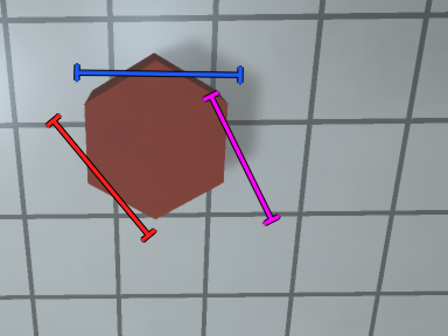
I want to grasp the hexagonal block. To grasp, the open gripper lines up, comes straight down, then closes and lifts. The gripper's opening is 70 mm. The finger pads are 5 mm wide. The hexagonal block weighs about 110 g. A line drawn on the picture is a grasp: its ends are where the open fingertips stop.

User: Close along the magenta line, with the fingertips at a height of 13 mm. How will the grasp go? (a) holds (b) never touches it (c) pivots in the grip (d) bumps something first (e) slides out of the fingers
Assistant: d
